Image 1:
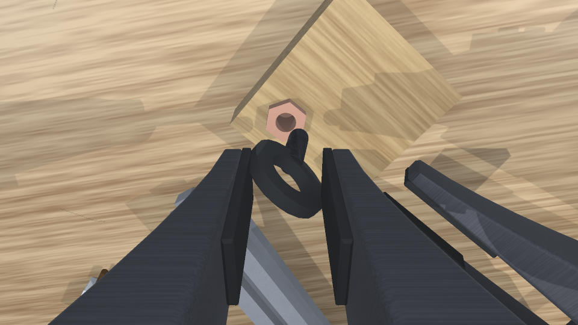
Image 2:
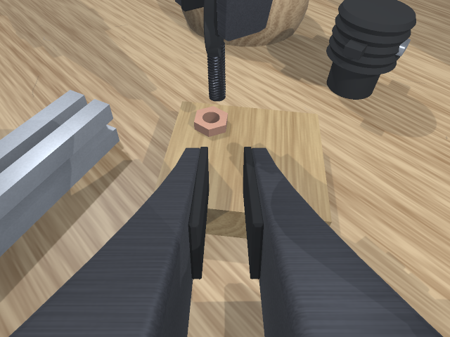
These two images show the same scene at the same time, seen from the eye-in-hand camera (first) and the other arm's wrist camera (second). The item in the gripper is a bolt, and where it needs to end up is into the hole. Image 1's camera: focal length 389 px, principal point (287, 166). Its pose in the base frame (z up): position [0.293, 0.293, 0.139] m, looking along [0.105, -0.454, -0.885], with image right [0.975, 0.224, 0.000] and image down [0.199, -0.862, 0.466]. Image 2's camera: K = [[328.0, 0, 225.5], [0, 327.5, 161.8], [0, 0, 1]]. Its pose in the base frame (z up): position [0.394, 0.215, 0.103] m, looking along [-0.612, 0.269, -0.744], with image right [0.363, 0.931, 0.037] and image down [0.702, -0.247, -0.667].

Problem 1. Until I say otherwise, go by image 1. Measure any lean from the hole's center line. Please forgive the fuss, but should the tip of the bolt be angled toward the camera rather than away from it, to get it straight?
Yes

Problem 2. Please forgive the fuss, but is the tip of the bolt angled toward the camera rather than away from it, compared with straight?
No

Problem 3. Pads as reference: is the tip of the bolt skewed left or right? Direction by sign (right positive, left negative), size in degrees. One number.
8

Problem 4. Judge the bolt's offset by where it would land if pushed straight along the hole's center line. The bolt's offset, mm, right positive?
3.9 mm

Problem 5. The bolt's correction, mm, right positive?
-3.9 mm

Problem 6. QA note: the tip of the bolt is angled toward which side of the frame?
Right

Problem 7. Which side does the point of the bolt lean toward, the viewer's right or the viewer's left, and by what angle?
The viewer's right, 7°

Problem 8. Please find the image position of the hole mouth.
(285, 122)

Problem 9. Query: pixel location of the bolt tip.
(298, 137)

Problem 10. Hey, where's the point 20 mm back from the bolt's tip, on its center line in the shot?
(290, 166)

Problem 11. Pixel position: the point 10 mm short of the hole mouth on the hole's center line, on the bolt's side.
(285, 134)

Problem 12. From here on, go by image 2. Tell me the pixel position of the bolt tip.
(217, 97)

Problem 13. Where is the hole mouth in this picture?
(211, 117)

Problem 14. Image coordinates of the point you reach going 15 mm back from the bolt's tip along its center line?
(216, 56)

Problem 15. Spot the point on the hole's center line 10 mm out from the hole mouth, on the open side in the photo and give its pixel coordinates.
(211, 96)

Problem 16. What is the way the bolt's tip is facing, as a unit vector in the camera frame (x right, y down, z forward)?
[0.01, 0.76, 0.65]

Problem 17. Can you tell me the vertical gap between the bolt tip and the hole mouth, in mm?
11.9

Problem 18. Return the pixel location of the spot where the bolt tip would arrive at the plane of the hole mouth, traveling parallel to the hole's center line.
(216, 123)

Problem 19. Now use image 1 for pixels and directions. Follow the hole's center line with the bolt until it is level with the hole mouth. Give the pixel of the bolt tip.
(297, 122)

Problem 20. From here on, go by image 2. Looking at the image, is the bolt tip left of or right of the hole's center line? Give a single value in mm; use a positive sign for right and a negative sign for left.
2.2

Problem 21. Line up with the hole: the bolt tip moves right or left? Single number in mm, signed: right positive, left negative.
-2.2
